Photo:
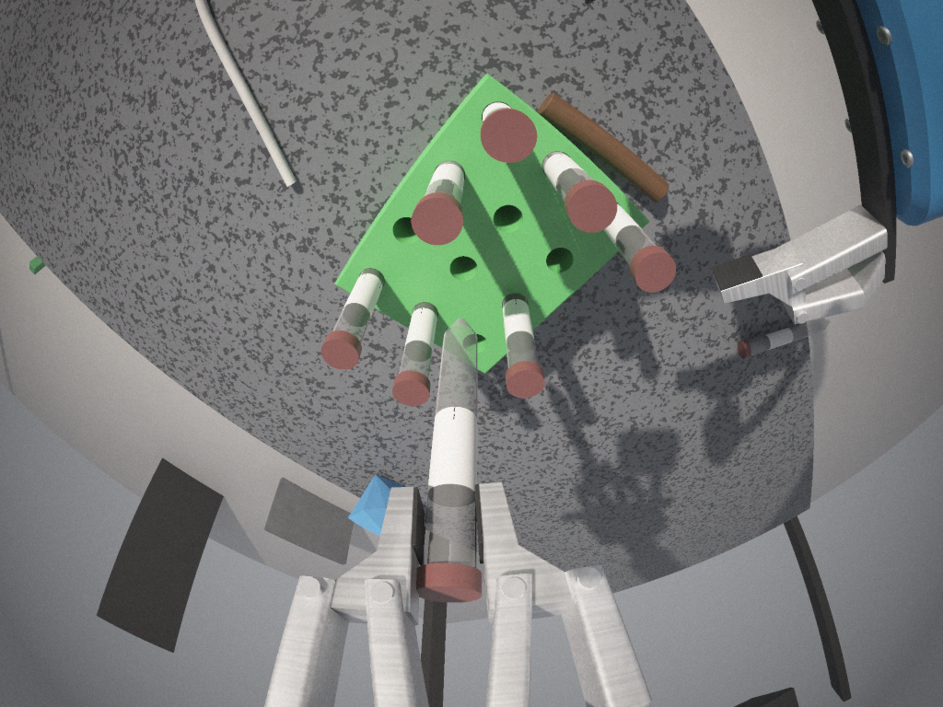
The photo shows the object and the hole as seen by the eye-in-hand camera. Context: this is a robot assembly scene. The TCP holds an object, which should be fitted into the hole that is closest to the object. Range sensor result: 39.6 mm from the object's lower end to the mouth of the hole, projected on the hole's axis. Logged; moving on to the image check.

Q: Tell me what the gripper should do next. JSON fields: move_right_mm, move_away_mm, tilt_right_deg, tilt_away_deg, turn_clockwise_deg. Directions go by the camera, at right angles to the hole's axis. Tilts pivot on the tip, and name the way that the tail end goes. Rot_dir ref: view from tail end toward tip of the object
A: {"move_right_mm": -0.4, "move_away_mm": -3.3, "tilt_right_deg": 0, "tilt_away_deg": 0, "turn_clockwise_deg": 0}
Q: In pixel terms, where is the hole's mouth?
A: (463, 268)
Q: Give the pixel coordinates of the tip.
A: (461, 321)
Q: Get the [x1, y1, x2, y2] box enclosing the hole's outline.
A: [449, 256, 477, 280]
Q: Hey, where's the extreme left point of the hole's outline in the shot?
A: (449, 267)
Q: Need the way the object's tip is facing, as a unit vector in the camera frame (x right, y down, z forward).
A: [0.01, -0.64, 0.77]
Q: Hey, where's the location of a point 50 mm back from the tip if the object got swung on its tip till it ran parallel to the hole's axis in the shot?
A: (456, 415)
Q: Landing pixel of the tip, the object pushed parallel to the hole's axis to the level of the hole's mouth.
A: (464, 274)
